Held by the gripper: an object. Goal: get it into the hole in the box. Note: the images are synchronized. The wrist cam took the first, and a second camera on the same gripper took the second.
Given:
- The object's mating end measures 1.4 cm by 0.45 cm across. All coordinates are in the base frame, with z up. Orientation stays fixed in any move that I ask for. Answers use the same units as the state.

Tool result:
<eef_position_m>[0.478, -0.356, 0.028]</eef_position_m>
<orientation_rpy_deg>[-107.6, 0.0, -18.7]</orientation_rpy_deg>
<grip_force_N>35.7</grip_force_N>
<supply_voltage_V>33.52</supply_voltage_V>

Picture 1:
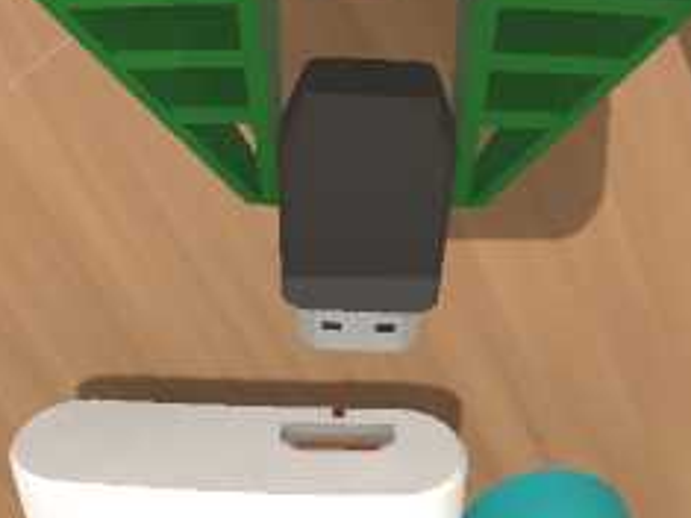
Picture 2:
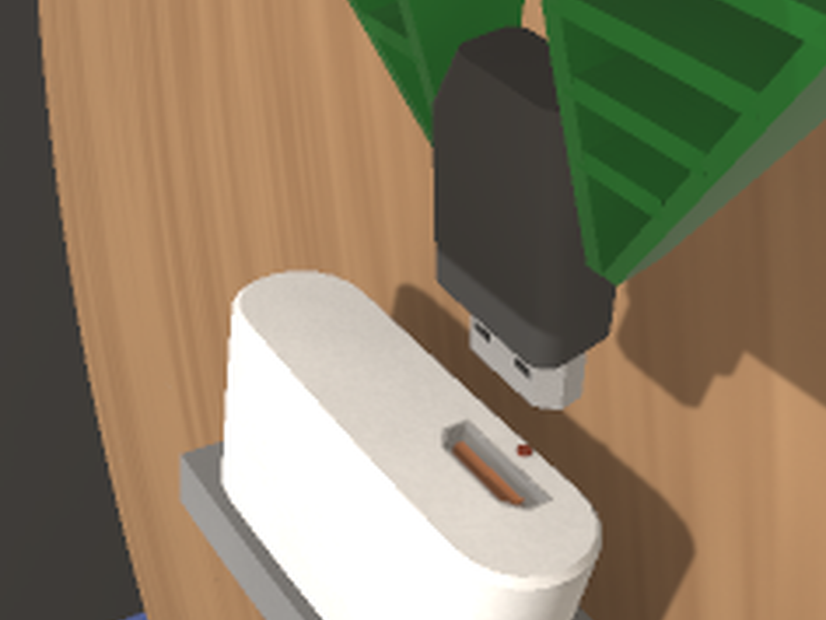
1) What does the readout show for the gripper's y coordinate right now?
-0.356
